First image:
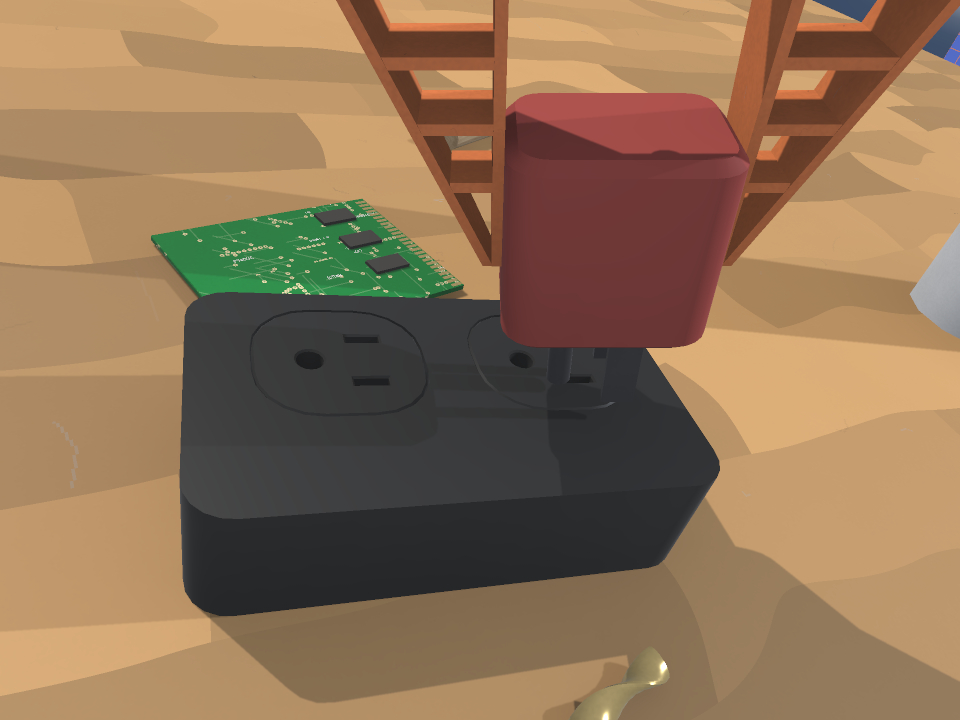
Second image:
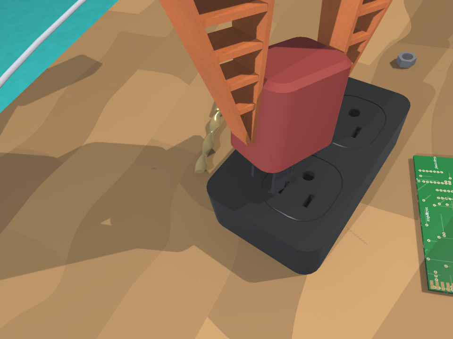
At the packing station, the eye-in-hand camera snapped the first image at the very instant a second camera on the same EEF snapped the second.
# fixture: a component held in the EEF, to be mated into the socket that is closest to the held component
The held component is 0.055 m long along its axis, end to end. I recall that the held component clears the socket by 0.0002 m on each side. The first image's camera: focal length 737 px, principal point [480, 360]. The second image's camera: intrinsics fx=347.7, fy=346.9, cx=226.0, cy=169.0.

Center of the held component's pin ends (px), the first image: [586, 378]
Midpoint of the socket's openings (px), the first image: [546, 358]
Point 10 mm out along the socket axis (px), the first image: [560, 322]
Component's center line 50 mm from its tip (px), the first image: [617, 152]
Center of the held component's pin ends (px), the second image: [276, 177]
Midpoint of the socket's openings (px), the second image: [301, 184]
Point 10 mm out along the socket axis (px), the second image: [302, 171]
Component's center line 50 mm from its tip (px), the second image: [290, 71]
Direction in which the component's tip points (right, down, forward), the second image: [0.00, 0.73, 0.68]
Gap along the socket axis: 0.33 cm
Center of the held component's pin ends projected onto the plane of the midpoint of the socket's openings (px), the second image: [276, 181]
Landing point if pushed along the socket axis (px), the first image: [581, 390]
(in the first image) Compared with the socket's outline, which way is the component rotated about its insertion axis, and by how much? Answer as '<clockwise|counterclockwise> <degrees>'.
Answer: clockwise 15.4
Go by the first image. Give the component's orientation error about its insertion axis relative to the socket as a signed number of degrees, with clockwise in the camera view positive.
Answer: 15.4°
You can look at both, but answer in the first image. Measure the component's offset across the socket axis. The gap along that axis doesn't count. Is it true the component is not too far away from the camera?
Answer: Yes
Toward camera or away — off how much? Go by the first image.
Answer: 5.8 mm toward the camera.
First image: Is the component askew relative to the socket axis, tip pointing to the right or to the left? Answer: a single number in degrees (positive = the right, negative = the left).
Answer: +11.0
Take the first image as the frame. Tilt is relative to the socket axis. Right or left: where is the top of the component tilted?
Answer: left
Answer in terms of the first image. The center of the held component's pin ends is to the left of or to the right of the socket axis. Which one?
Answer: Right
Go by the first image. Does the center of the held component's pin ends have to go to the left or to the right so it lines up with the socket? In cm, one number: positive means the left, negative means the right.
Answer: +0.92
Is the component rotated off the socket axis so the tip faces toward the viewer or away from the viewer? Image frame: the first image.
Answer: Away
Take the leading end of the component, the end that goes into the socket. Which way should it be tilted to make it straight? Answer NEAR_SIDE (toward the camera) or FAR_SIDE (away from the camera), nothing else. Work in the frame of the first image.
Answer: NEAR_SIDE
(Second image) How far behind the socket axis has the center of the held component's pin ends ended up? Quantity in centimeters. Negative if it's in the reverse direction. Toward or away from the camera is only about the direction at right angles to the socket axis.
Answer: +0.15
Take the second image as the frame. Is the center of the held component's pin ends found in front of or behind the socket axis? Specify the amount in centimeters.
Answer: Behind, 0.15 cm
